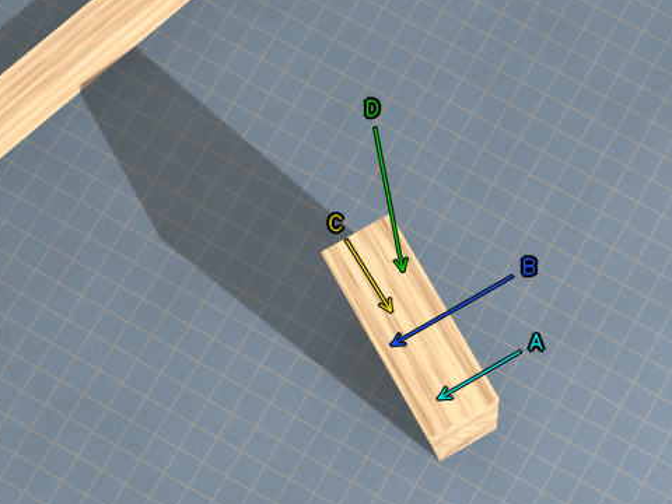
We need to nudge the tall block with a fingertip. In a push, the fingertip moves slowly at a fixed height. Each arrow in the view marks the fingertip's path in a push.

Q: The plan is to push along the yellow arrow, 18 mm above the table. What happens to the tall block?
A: It slides along with almost no turn.
